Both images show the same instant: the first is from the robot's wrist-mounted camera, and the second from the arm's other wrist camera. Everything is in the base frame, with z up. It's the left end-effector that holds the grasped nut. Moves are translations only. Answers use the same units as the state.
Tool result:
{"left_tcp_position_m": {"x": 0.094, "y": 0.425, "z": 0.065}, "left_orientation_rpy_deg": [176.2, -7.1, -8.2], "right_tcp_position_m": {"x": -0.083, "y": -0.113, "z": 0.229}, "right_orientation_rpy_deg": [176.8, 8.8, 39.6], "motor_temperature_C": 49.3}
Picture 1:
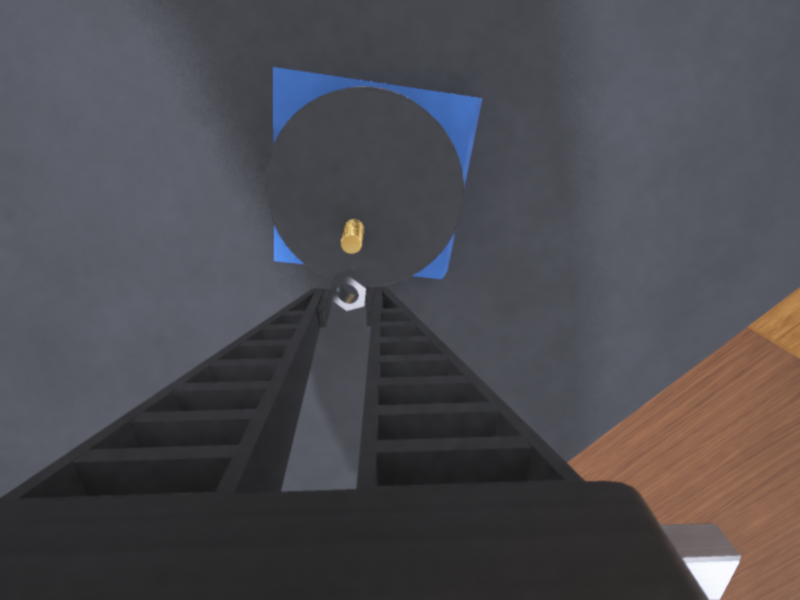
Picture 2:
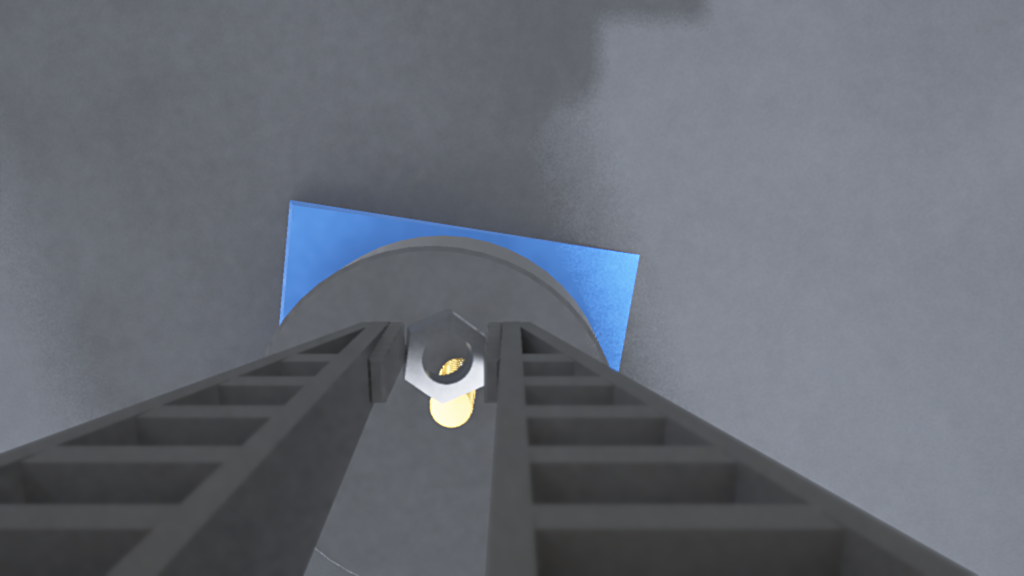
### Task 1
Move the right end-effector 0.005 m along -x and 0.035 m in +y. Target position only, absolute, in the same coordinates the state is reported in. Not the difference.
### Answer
{"x": -0.088, "y": -0.078, "z": 0.229}
